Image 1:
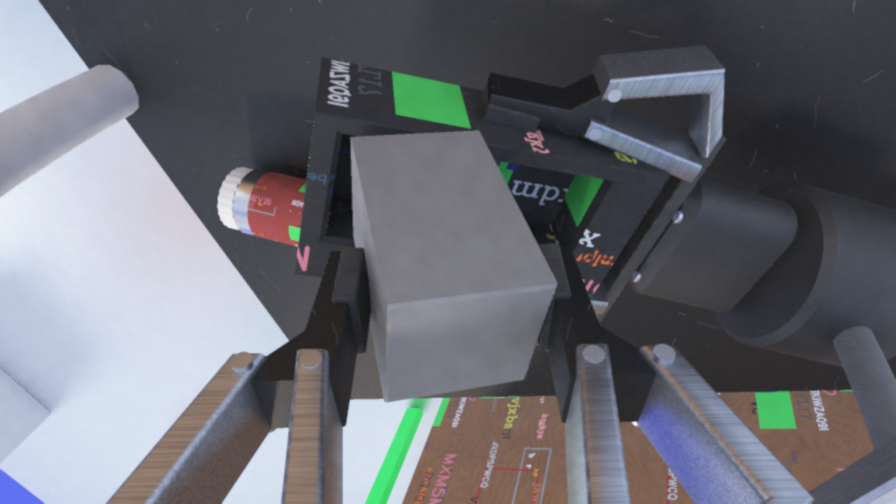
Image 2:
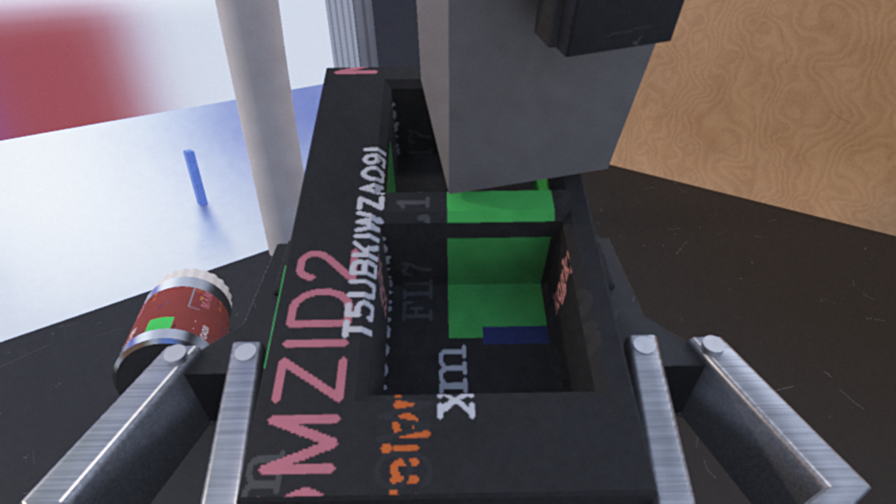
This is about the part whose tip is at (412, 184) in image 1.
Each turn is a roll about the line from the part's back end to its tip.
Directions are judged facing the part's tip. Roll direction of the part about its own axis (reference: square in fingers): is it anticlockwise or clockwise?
anticlockwise
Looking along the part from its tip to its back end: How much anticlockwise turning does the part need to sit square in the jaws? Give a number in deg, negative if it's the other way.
-7
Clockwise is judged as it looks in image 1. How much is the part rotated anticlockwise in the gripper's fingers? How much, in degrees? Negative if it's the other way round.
-7
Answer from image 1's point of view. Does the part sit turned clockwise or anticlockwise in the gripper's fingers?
clockwise
